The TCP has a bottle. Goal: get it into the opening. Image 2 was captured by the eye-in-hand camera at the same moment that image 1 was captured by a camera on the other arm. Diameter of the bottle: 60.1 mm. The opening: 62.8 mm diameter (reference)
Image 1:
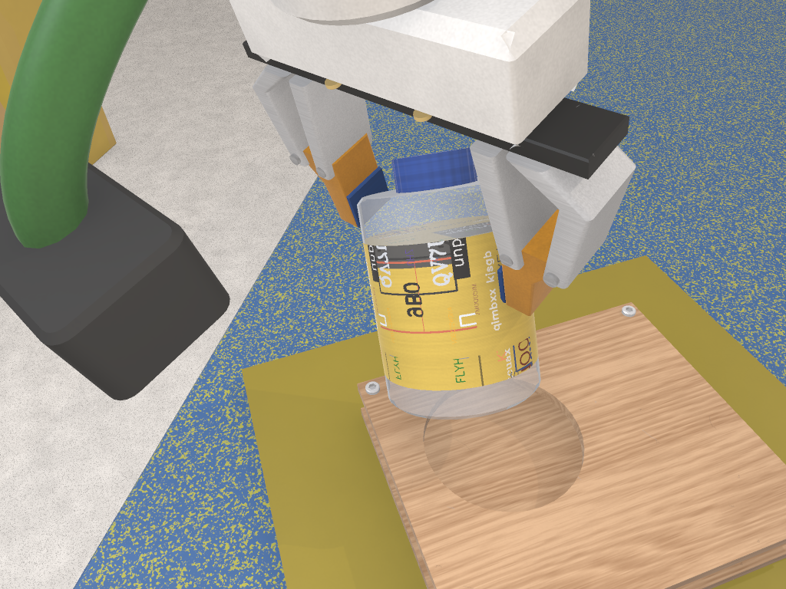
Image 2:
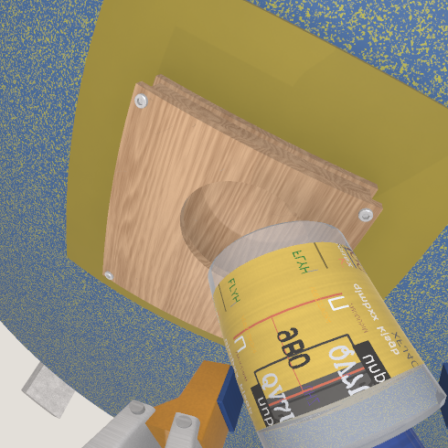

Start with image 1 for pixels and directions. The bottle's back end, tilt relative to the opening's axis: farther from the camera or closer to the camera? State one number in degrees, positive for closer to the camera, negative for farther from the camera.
-28
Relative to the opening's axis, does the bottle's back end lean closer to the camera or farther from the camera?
farther
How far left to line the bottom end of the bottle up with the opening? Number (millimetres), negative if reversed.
-16.6
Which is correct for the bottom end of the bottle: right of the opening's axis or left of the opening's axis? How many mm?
16.6 mm left
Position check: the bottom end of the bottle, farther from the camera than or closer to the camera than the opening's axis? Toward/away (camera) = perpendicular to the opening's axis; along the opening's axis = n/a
farther
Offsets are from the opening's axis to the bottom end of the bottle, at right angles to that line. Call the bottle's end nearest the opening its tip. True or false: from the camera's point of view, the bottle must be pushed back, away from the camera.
False
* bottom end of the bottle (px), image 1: (463, 388)
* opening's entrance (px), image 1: (502, 438)
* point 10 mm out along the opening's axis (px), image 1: (504, 423)
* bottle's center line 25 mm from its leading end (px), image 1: (455, 328)
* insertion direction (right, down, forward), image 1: [0.06, 0.73, 0.68]
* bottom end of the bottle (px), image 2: (278, 263)
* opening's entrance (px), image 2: (241, 239)
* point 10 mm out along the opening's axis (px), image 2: (236, 252)
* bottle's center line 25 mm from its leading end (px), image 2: (299, 314)
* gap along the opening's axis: 15.4 mm
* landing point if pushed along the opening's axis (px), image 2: (283, 241)
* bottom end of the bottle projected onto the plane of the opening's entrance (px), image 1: (462, 412)
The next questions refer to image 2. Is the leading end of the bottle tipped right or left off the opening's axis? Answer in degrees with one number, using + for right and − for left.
-29
